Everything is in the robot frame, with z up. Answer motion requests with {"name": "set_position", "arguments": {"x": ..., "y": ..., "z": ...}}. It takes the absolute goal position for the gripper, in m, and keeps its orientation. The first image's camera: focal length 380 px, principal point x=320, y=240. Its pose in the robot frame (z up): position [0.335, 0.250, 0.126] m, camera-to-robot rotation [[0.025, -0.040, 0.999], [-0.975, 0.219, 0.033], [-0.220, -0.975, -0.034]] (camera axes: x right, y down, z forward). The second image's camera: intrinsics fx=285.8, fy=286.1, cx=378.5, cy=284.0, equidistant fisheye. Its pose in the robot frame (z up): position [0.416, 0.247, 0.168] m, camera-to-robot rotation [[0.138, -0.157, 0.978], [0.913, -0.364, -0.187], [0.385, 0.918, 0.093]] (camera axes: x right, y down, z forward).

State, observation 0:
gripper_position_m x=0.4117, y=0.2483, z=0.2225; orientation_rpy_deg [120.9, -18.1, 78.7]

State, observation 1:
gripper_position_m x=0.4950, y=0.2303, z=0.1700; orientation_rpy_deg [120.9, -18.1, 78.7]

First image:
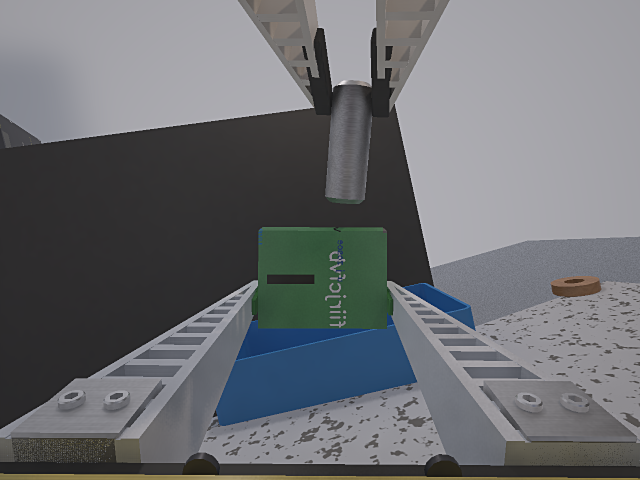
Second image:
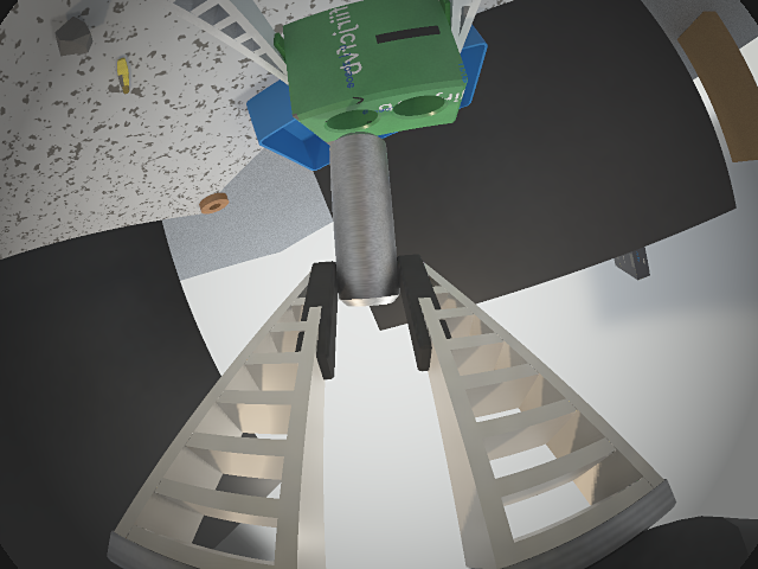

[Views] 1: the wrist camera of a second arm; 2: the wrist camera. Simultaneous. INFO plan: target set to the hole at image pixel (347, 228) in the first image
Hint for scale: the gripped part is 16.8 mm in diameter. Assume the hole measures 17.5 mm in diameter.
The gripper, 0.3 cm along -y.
{"name": "set_position", "arguments": {"x": 0.4950, "y": 0.2273, "z": 0.1700}}
